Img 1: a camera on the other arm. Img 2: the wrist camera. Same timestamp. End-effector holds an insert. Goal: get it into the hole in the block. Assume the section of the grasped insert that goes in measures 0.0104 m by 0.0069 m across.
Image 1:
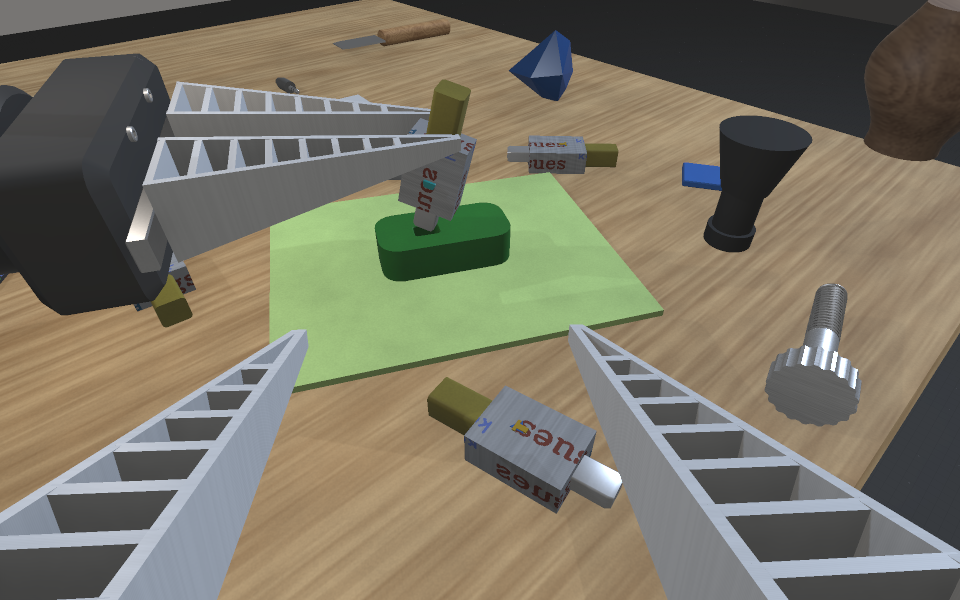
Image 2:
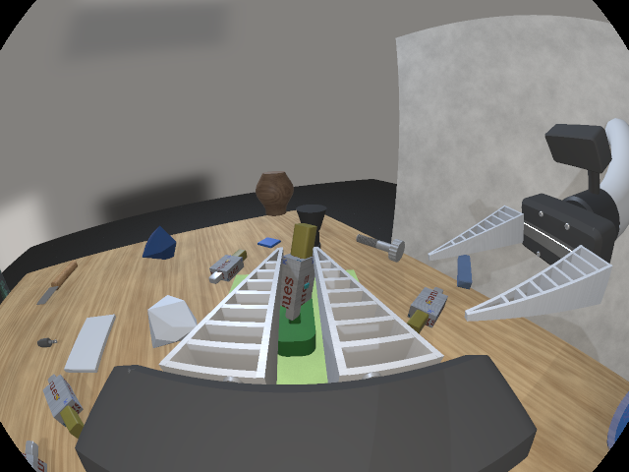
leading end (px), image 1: x=424, y=225
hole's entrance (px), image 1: x=426, y=229
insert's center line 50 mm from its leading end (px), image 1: x=443, y=135
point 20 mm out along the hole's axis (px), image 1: x=423, y=192
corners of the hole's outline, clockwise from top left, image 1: x=412, y=226, x=436, y=223, x=440, y=232, x=415, y=236
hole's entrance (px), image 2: x=294, y=318
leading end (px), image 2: x=292, y=317
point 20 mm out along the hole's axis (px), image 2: x=293, y=297
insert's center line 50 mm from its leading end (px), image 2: x=301, y=254
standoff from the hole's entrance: 1 mm
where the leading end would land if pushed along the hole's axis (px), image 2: x=292, y=318
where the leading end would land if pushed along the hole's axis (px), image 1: x=425, y=227
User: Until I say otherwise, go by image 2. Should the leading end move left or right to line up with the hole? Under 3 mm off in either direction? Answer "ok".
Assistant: ok
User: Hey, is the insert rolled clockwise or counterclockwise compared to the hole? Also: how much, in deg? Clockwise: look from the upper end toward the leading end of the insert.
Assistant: clockwise, 32°
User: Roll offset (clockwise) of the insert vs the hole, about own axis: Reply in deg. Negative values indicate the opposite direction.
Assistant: 32
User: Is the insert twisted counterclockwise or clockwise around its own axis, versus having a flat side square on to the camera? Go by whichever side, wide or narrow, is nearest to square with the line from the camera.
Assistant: clockwise
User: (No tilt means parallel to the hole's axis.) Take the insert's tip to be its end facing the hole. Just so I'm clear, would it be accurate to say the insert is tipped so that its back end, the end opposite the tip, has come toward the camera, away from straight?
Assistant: No
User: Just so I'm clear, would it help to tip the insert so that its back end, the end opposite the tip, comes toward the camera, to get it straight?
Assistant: Yes
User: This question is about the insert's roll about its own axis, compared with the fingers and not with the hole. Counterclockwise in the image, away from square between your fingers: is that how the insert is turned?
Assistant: No
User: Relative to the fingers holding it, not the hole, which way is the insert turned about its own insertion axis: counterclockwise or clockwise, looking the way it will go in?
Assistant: Clockwise
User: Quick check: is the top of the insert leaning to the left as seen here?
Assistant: No.
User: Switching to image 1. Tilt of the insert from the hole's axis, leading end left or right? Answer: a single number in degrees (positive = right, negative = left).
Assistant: -12
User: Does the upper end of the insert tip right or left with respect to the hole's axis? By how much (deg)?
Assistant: right, 12°
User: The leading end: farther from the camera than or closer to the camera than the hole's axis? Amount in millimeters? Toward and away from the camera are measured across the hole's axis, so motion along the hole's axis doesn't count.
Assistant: farther, 2 mm
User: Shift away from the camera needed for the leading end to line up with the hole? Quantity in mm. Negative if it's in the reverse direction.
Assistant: -2
